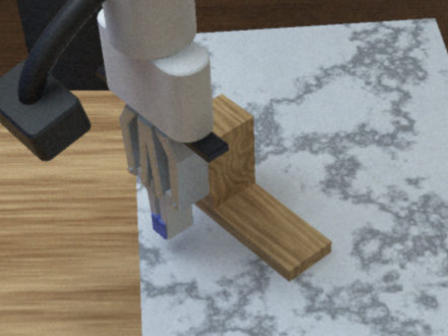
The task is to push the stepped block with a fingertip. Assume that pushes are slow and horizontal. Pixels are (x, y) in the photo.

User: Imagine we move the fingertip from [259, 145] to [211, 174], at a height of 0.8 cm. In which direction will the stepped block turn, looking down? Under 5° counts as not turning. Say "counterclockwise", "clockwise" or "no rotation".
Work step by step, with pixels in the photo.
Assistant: In the photo, it goes mostly left.
The center of mass is at [231, 176]. Projected to the push's height, it's at [232, 197].
The push's line passes above the center of mass.
Pushing left, above the center of mass, turns it counterclockwise.
Answer: counterclockwise
